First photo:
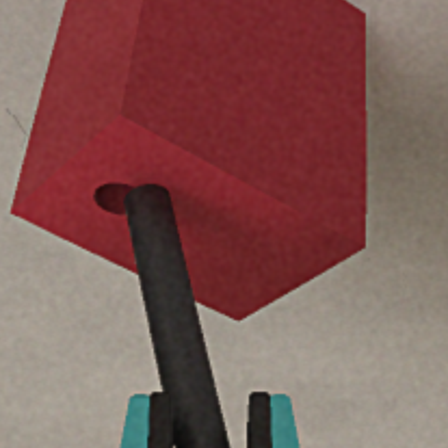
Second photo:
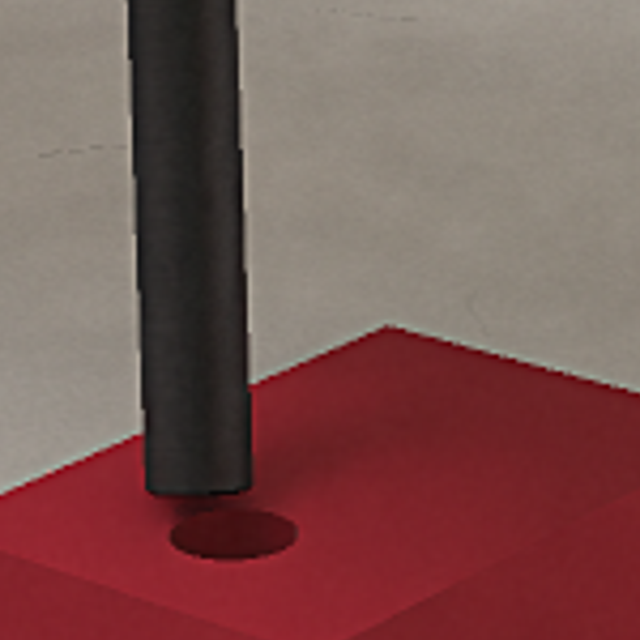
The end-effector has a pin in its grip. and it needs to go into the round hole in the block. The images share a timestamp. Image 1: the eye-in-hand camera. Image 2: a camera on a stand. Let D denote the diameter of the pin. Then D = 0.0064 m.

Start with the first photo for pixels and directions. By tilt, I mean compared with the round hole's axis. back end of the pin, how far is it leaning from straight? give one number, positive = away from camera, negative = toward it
-5°

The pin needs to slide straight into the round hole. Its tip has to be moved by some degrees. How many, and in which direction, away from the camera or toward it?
5 degrees, toward the camera.

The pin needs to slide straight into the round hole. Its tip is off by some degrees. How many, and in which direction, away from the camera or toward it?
5 degrees, away from the camera.

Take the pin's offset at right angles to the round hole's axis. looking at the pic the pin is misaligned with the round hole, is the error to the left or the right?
to the right

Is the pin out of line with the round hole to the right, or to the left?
right

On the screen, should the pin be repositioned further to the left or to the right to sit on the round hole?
It should be repositioned further to the left.

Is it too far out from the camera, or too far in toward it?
Too far in toward the camera, 2.8 mm.

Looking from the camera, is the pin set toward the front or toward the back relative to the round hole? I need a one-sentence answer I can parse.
It is set toward the front.

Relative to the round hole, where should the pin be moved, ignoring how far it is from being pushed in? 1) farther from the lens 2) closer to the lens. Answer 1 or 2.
1

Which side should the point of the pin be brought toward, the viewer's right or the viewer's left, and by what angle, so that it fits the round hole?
The viewer's right, 17°
